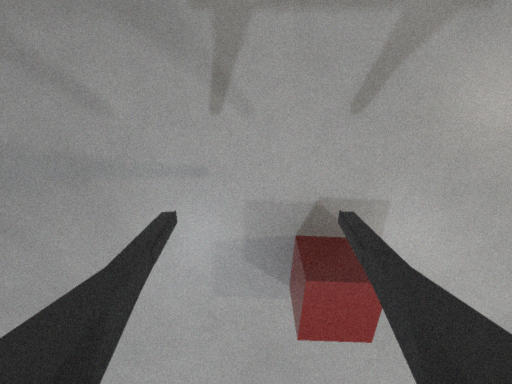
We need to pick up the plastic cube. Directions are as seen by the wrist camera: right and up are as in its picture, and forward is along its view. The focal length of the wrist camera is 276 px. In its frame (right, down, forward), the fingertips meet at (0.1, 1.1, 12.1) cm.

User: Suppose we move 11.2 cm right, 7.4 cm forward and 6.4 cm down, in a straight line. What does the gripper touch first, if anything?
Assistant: The plastic cube

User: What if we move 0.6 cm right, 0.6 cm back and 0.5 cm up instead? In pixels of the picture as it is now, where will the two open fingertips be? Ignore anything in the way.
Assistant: (187, 204) and (357, 204)

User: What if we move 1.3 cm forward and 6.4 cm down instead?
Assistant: (184, 345) and (330, 345)

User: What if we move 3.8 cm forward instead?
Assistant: (195, 210) and (318, 210)

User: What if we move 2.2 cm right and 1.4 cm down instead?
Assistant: (226, 249) and (387, 249)
